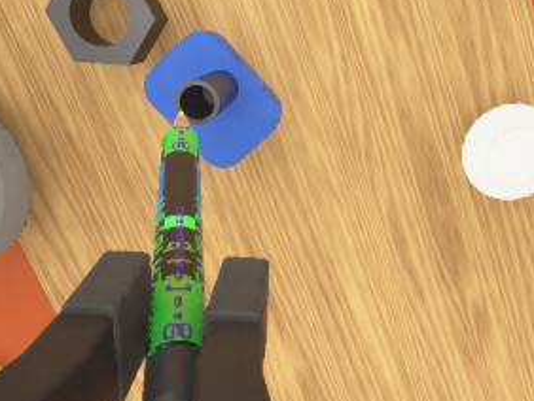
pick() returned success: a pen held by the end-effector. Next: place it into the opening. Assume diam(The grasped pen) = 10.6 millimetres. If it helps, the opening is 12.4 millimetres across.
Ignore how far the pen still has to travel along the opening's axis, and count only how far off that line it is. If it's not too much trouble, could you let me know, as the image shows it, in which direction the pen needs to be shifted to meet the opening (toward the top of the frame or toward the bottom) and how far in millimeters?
Toward the top of the frame, 1.7 mm
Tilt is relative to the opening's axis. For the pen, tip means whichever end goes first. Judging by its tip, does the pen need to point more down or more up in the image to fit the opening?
down
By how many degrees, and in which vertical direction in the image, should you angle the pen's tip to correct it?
16° down
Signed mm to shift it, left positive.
-2.7 mm
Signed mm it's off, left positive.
2.7 mm
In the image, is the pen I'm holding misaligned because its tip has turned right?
No
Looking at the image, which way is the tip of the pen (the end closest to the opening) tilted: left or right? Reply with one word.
left
